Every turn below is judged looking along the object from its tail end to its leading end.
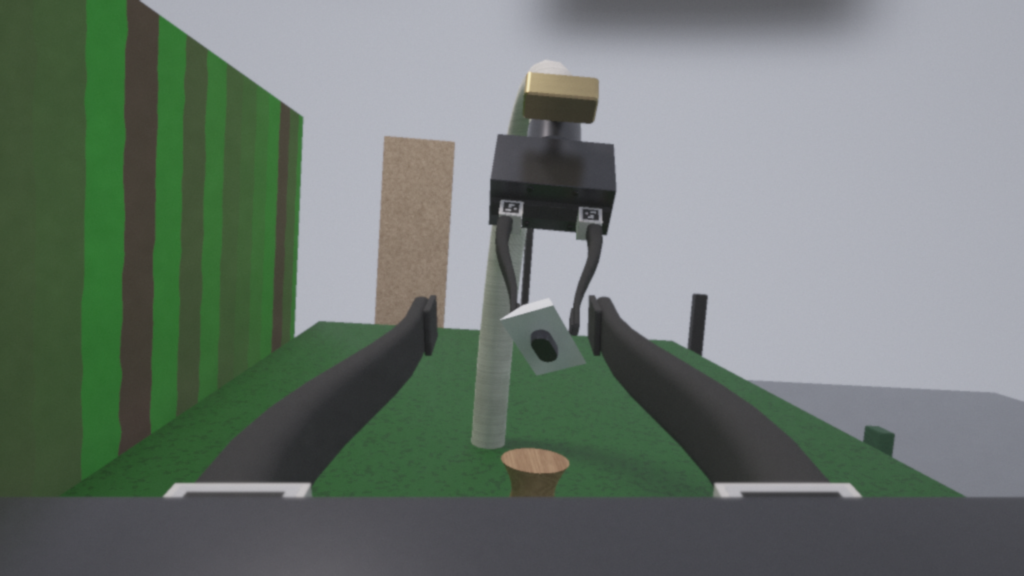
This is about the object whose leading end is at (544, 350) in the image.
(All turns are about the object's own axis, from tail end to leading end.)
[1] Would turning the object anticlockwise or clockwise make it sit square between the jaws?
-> Anticlockwise
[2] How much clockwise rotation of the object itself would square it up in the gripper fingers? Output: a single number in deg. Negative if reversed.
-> -28
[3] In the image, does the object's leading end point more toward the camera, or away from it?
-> Toward
